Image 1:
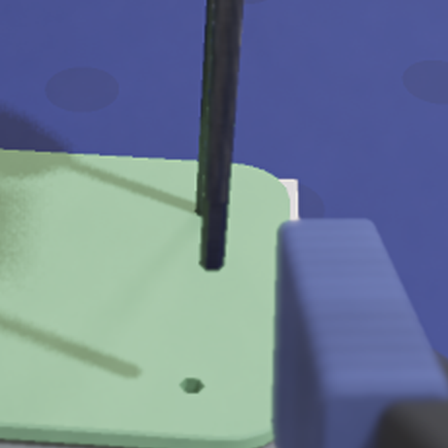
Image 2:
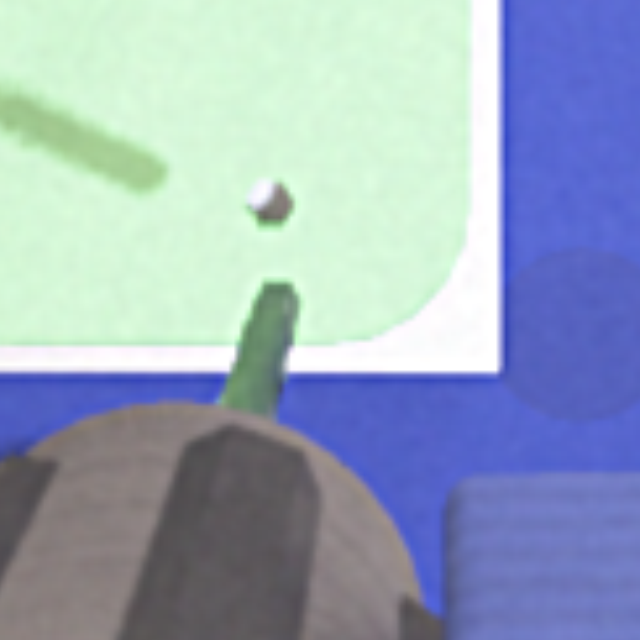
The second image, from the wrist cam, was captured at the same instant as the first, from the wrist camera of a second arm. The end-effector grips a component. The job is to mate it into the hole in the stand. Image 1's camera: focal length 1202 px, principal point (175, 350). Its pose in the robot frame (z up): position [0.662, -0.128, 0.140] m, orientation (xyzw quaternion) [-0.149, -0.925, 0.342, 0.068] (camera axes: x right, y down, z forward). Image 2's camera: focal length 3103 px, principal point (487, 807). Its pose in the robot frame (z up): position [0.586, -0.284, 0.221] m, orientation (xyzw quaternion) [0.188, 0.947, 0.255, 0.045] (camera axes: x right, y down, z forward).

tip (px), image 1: (211, 266)
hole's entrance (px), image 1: (192, 385)
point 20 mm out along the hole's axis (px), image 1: (198, 264)
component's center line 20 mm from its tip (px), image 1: (221, 119)
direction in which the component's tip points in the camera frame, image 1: [-0.03, 0.77, 0.63]
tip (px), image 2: (277, 300)
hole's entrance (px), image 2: (270, 204)
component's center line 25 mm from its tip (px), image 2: (254, 386)
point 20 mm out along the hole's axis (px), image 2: (252, 254)
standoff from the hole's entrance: 22 mm
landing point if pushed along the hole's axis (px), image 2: (294, 241)
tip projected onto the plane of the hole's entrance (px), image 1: (203, 399)
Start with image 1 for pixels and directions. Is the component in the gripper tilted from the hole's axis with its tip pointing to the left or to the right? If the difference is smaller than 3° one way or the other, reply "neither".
neither
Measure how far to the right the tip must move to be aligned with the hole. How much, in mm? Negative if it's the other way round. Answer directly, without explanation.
-2
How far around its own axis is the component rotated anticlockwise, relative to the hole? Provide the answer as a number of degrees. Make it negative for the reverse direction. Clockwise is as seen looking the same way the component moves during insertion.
1
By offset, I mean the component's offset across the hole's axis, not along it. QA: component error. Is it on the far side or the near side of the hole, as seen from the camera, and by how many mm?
Near side, 3 mm
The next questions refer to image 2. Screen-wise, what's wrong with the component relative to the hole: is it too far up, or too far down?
It's too far down on the screen.
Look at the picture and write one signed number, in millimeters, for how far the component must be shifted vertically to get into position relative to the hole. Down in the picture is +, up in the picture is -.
-3 mm
